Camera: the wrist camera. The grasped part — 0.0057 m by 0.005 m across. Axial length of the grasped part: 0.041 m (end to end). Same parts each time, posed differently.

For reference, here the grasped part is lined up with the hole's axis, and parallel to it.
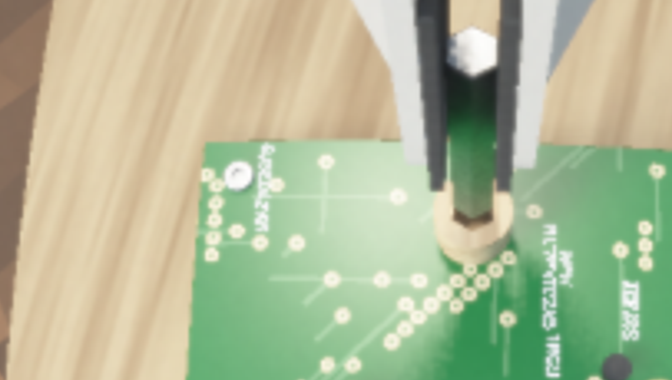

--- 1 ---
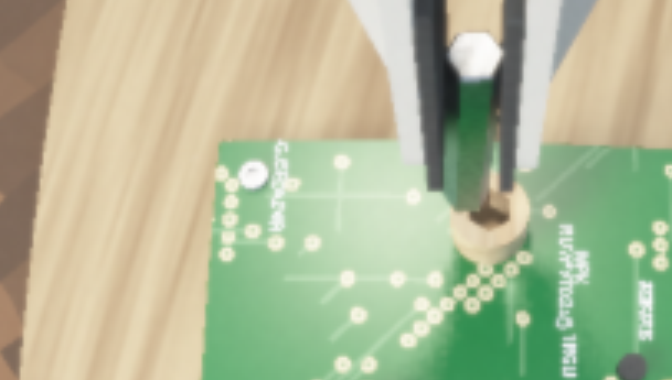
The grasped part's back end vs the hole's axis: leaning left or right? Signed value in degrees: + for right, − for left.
2
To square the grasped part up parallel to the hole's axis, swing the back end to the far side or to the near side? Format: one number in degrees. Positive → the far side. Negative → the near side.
1
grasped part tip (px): (465,193)
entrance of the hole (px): (489,209)
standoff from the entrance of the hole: 0.0050 m

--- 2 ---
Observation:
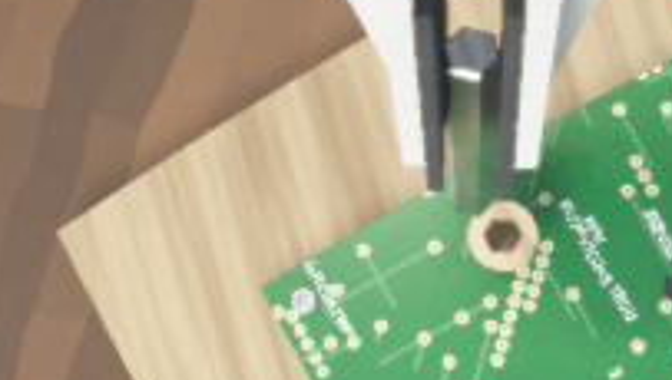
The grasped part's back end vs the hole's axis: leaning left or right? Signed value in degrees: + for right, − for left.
6
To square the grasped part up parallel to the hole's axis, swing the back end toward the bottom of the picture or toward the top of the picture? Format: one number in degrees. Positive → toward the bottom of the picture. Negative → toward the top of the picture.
14
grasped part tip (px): (472,197)
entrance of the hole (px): (502,235)
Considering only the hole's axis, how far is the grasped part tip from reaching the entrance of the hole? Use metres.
Unclear from nearly end-on: roughly 0.0140 to 0.0320 m. A look from the side would help.

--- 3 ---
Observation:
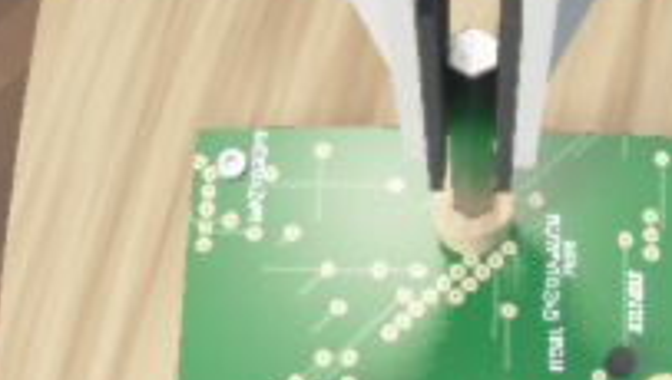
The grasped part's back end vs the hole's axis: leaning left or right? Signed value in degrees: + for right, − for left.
0
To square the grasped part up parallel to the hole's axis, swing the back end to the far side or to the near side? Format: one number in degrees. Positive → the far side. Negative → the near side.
0
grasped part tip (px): (472,197)
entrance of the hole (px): (473,197)
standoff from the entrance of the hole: 0.0002 m

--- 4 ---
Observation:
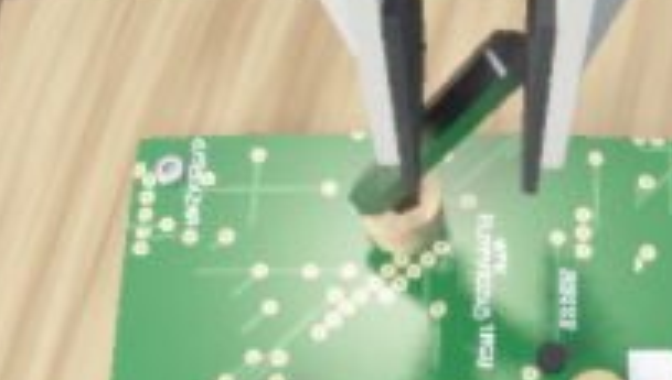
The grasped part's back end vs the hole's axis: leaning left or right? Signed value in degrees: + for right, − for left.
24
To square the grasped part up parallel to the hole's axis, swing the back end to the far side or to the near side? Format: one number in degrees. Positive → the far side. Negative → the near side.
8
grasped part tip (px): (369,198)
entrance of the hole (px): (400,194)
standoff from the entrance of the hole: 0.0023 m

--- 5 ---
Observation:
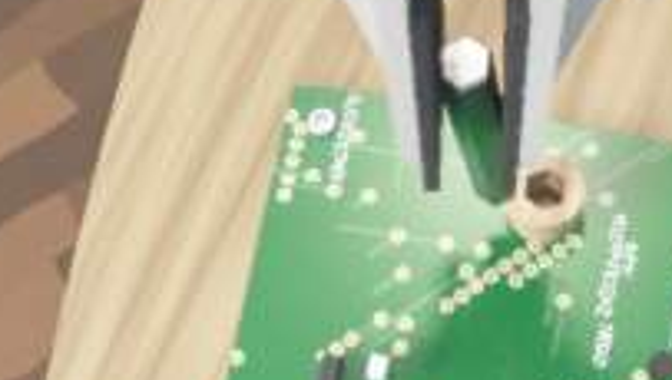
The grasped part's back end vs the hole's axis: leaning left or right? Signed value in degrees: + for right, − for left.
-3
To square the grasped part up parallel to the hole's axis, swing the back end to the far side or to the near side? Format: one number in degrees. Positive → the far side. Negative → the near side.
2
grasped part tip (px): (497,186)
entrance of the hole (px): (545,188)
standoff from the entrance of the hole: 0.0053 m

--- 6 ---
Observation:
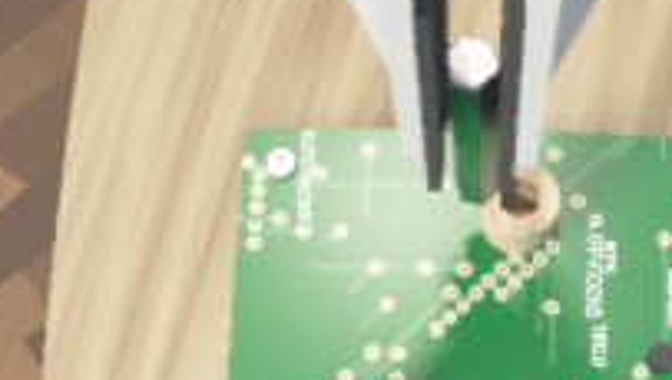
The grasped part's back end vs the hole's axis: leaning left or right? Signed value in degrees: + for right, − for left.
-1
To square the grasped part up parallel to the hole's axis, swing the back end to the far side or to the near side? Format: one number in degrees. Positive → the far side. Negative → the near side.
4
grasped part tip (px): (477,186)
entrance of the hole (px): (519,198)
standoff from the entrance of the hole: 0.0043 m
